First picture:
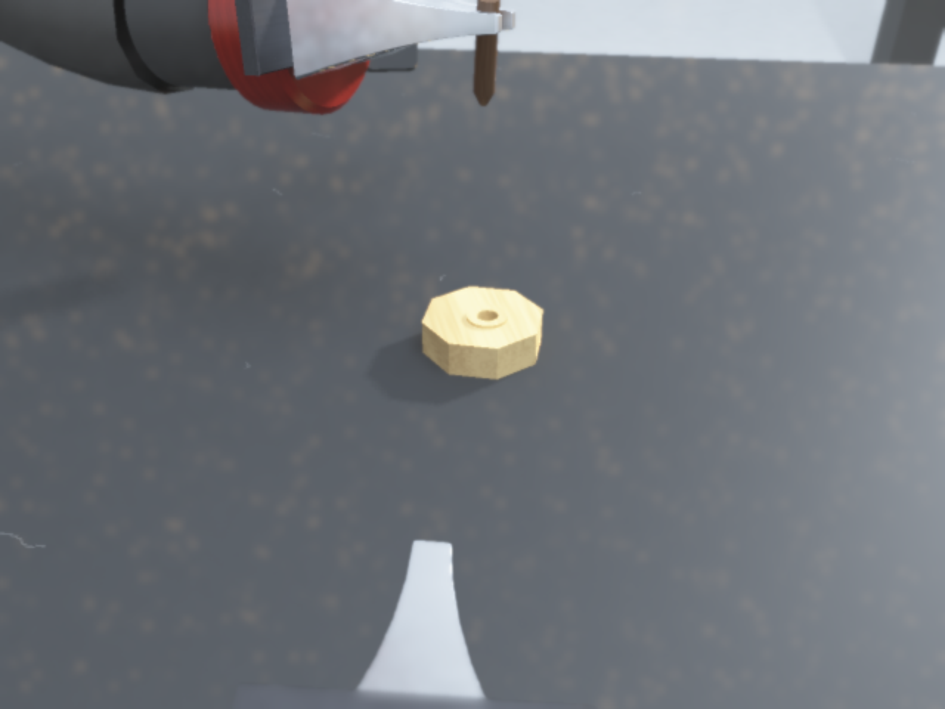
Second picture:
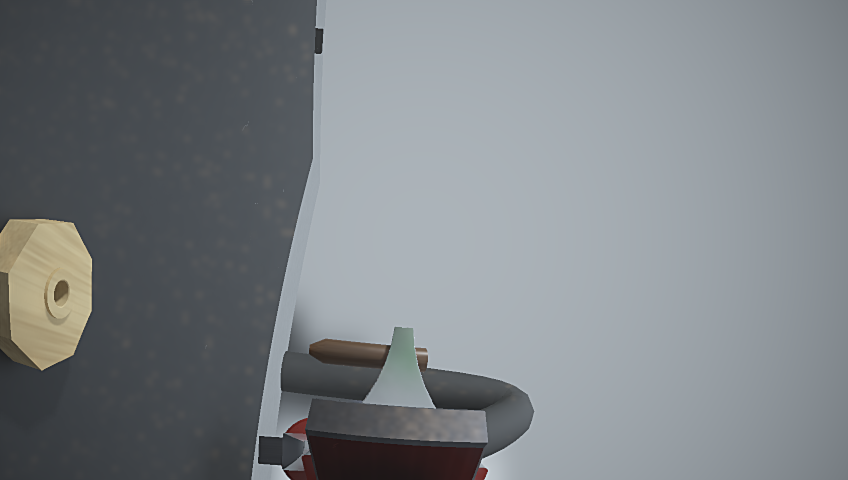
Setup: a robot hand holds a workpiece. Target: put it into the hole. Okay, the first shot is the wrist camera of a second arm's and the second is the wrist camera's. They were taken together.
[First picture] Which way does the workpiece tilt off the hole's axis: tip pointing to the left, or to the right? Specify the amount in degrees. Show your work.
Tip at (483, 104)
30 mm back along its center line: (488, 8)
If it were straight, that would be at (484, 5)
The difference has a component of 3.5 px to the right
At about 3.32 px/mm, that's 3.5 / 3.32 = 1.1 mm
Its back end leans asin(1.1 / 30) = 2° that way, so its tip points to the left
Answer: left, 2 deg
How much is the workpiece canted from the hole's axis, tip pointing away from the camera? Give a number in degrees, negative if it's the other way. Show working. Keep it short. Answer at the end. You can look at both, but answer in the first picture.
Tip at (483, 104)
30 mm back along its center line: (488, 8)
If it were straight, that would be at (484, 5)
The difference has a component of 2.3 px nearer to the camera
At about 0.68 px/mm, that's 2.3 / 0.68 = 3.4 mm
Its back end leans asin(3.4 / 30) = 7° that way, so its tip points further from the camera
Answer: 7
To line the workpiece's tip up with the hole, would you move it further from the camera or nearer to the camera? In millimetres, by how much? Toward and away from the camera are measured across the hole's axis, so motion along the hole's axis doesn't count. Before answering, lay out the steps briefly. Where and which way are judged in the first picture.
The first picture: tip at (483, 104), hole at (487, 315)
The second picture: tip at (309, 349), hole at (62, 293)
Let g be the gap along the axis, d the offset away from the first picture's camera, and s the offset to the right in the first picture
s ≈ -2.7 mm
In the first picture it looks 67.7 mm out along the axis: 0.86 g + 0.5 d = 67.7
In the second picture it looks 66.3 mm out along the axis: 0.79 g - 0.58 d + 0.22 s = 66.3
Solving: g = 81.4 mm, d = -4.5 mm
Answer: further, 4.5 mm
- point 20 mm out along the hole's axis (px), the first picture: (488, 267)
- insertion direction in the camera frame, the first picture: [-0.01, 0.84, 0.54]
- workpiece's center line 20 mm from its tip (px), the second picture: (380, 356)
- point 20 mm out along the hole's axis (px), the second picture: (111, 303)
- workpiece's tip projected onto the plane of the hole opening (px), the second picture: (66, 308)
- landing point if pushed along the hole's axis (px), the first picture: (479, 321)
